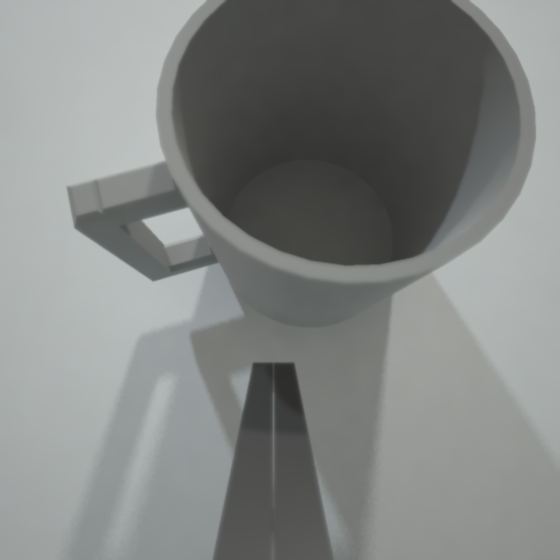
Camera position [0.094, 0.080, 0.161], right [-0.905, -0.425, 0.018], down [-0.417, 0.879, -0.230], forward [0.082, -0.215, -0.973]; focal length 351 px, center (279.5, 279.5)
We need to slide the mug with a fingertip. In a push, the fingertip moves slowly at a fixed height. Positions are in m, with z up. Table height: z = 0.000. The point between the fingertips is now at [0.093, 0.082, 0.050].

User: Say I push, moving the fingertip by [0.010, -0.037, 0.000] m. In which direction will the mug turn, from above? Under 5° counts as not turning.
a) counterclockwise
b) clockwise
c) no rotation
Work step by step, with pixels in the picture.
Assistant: The push goes from [273, 371] to [295, 252].
In the picture, it goes mostly up.
The center of mass is at [303, 206]. Projected to the push's height, it's at [306, 192].
The push's line passes through the center of mass.
Pushing up, through the center of mass, slides it with almost no turn.
Answer: c
